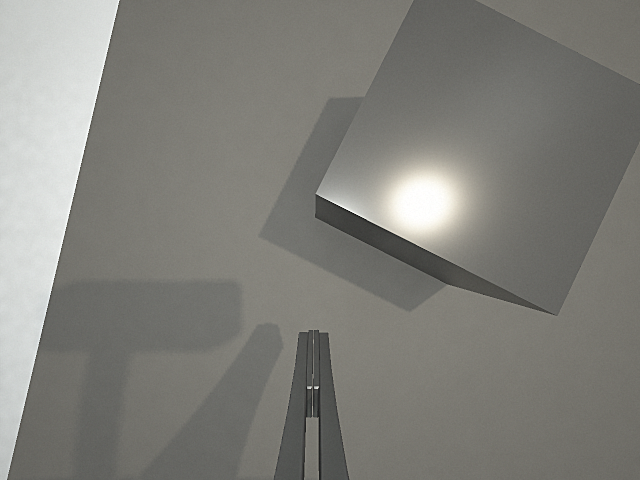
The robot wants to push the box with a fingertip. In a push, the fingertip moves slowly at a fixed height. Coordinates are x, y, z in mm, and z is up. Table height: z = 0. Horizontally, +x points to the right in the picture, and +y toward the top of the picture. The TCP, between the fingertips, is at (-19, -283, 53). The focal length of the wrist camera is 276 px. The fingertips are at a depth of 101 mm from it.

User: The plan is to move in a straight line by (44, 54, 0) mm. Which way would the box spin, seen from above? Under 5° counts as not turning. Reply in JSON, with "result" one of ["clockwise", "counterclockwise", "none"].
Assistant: {"result": "none"}

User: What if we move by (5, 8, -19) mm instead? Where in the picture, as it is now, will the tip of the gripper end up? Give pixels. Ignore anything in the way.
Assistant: (324, 310)

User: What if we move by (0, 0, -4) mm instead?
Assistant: (313, 340)
